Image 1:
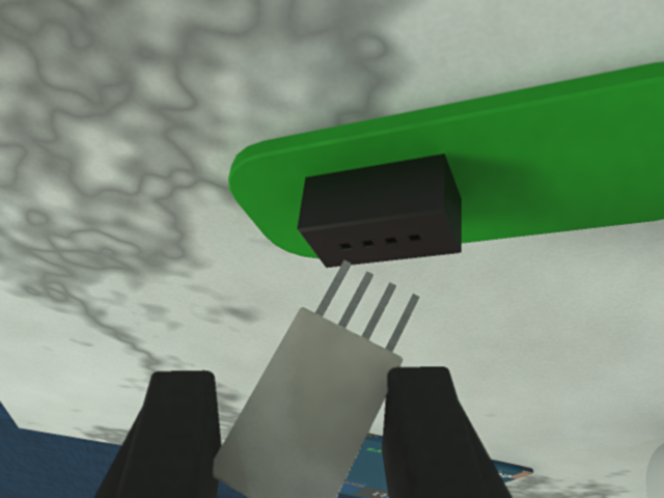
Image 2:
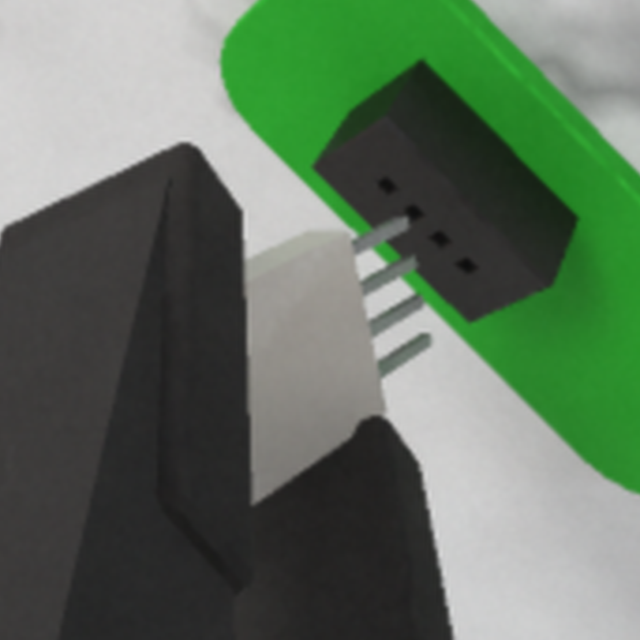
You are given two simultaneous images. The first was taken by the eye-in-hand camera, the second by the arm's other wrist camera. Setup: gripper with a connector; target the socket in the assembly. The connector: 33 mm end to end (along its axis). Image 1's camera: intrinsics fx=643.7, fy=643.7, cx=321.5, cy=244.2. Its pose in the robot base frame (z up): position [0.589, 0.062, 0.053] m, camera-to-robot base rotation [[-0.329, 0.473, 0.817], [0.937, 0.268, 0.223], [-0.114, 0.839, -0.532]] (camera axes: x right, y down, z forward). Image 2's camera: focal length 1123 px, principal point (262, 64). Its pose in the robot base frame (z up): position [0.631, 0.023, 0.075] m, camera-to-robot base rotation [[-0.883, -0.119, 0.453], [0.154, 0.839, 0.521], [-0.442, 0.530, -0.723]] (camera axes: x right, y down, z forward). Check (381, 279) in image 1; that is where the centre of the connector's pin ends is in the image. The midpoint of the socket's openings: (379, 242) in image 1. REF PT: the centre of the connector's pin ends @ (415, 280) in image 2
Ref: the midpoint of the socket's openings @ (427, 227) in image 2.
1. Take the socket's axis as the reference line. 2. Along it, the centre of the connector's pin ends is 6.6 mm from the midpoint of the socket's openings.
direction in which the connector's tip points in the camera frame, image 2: [0.69, -0.21, 0.70]
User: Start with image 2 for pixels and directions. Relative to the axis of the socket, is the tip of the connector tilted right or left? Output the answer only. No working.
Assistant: right
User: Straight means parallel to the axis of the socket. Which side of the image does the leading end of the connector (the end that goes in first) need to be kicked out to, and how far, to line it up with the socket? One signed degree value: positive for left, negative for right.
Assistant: 21°
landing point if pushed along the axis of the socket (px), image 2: (440, 232)
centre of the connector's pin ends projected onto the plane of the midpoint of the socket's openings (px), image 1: (384, 239)
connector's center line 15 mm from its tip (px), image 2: (300, 347)
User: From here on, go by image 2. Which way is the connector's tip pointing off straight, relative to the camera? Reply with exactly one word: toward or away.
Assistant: away
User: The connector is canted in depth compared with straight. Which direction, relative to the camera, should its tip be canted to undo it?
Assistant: Toward the camera
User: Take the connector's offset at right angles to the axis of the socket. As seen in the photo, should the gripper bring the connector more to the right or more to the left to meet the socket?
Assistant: It should bring it more to the left.
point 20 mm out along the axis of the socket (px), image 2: (341, 389)
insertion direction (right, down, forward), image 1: [0.11, -0.84, 0.53]
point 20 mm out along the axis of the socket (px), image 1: (368, 373)
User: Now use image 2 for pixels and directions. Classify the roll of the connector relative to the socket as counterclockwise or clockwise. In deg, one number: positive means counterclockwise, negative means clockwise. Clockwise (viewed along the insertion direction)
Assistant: -24
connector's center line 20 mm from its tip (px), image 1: (312, 410)
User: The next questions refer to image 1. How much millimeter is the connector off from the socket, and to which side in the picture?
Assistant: 1 mm to the right
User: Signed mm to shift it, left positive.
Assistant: 1 mm
